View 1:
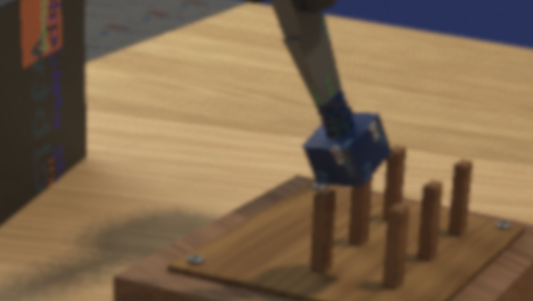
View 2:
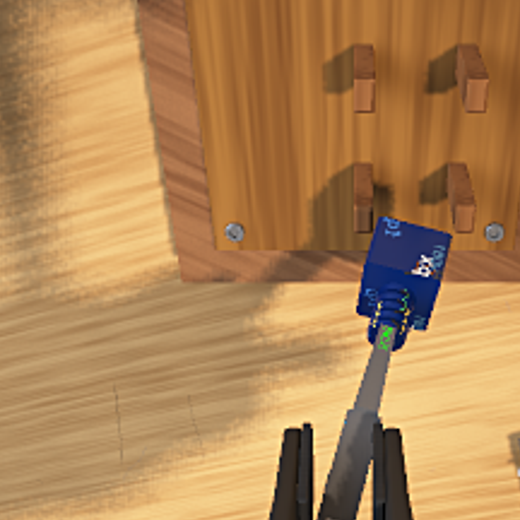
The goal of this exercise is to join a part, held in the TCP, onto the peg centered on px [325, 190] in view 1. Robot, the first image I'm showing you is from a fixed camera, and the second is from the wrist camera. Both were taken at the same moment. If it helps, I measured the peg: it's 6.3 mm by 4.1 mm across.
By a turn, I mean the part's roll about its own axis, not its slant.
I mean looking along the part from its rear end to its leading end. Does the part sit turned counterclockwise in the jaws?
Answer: No
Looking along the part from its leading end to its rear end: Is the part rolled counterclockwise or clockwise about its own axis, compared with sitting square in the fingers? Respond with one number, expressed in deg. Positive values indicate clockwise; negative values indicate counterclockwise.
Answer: -6
